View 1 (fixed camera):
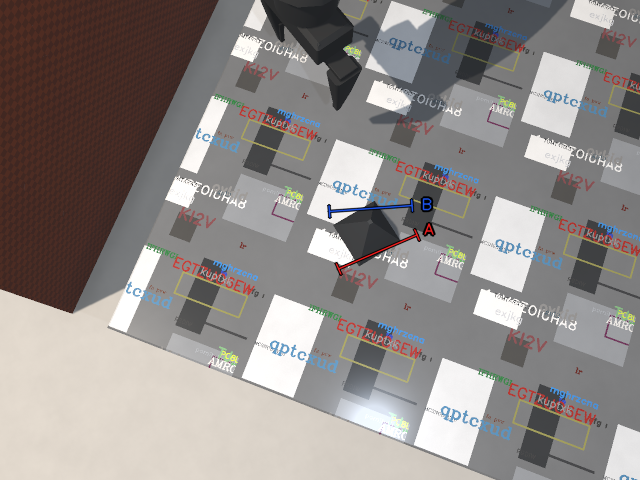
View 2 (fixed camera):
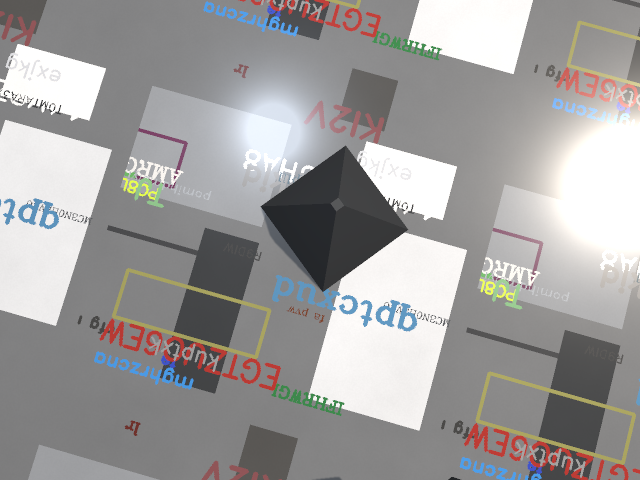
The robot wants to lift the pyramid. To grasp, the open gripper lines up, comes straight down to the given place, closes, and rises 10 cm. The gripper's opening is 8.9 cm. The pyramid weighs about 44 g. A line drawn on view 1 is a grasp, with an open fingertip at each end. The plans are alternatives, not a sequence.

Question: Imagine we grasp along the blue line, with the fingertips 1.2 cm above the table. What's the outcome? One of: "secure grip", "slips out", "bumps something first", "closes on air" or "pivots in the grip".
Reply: slips out

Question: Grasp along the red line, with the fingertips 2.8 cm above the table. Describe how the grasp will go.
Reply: The fingers miss it, and close on air.
